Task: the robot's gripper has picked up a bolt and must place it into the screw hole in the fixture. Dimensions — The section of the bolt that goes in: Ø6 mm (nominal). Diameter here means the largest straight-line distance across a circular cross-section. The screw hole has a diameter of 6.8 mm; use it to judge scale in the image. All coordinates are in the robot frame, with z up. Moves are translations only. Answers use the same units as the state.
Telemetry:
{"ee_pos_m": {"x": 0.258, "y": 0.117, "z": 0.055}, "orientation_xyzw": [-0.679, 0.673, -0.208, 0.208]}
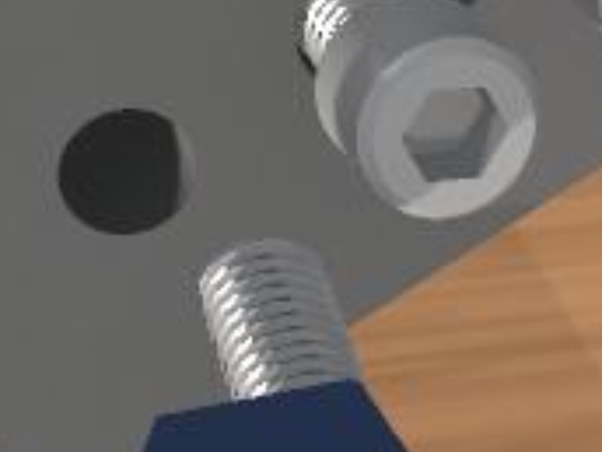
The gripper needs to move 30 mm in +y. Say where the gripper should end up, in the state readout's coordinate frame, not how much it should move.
{"x": 0.258, "y": 0.147, "z": 0.055}

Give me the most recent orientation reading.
[-0.679, 0.673, -0.208, 0.208]
